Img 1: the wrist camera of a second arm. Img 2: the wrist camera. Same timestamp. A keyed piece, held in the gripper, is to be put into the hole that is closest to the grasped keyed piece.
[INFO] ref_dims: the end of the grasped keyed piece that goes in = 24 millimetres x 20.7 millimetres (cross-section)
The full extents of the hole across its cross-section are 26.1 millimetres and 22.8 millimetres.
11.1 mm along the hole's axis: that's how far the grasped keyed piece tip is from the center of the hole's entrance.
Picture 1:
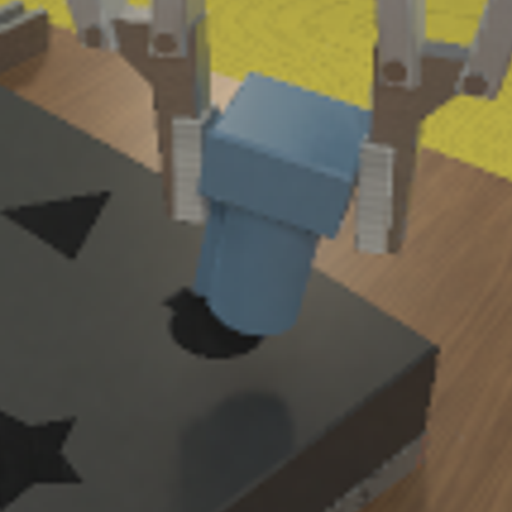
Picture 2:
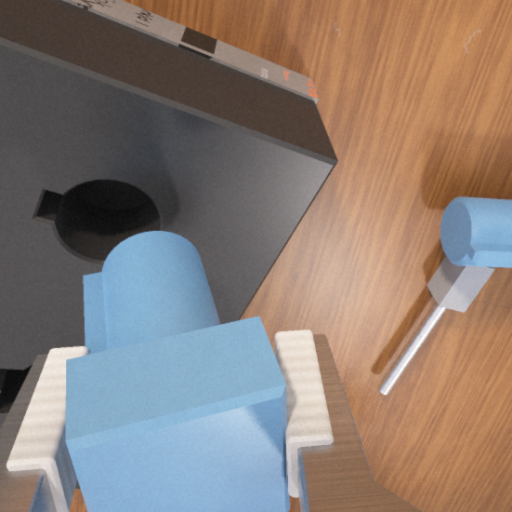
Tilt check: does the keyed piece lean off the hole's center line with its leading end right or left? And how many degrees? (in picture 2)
left, 8.0°
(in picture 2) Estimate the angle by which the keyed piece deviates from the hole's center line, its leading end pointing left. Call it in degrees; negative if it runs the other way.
8.0
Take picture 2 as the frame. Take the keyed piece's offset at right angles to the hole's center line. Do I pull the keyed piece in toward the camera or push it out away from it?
Pull it in toward the camera, 2.1 mm.
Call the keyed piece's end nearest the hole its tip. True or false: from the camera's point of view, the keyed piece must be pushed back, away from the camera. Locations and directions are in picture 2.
False
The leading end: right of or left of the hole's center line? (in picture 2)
right
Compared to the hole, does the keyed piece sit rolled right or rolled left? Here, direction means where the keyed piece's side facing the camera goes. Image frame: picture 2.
left
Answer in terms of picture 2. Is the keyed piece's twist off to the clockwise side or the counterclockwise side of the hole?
counterclockwise
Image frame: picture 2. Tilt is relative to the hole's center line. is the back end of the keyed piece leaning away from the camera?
no
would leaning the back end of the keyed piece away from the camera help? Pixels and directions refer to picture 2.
yes
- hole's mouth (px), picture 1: x=218, y=323
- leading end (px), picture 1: x=252, y=308
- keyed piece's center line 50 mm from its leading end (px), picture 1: x=298, y=123
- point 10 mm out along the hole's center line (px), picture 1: x=218, y=291
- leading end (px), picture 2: x=152, y=268
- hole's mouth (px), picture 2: x=108, y=224
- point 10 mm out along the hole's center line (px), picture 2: x=103, y=254
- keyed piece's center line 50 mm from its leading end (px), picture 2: x=191, y=480
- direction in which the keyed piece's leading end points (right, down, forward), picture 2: [-0.28, -0.48, 0.83]
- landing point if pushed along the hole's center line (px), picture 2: x=153, y=235
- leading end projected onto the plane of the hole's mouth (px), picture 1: x=251, y=344
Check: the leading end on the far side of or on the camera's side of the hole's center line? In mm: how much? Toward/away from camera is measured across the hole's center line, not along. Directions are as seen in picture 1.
camera's side, 7.0 mm
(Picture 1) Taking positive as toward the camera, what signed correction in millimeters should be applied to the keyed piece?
-7.0 mm
